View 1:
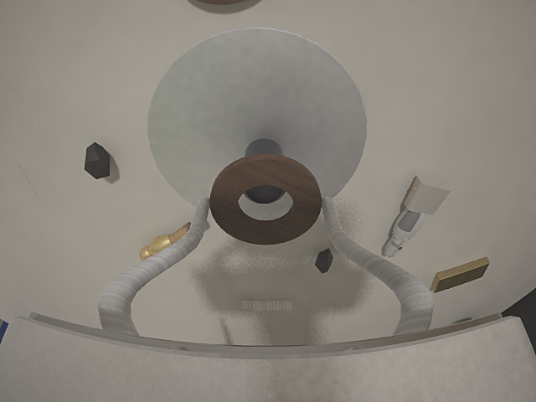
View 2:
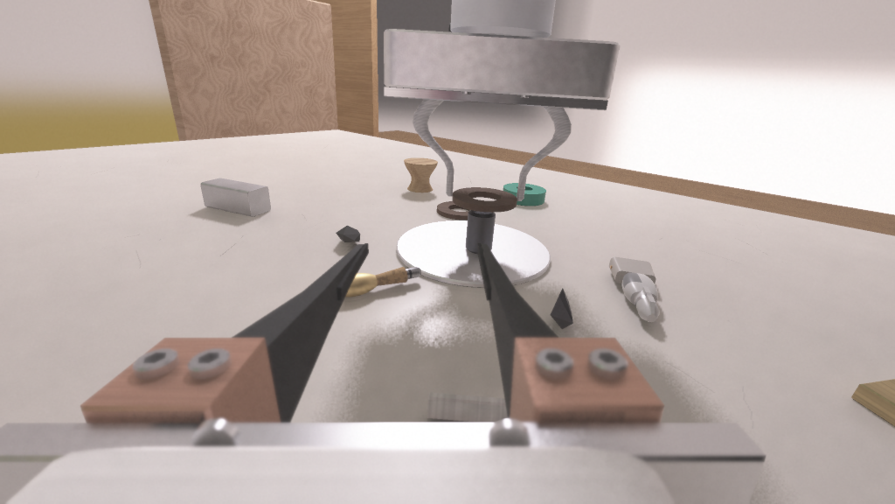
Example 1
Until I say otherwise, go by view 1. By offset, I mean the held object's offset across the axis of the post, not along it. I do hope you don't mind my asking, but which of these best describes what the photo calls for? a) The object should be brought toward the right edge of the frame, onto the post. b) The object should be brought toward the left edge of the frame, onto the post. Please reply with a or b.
b

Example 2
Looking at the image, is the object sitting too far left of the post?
No

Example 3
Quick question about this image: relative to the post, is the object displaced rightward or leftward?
It's displaced rightward.
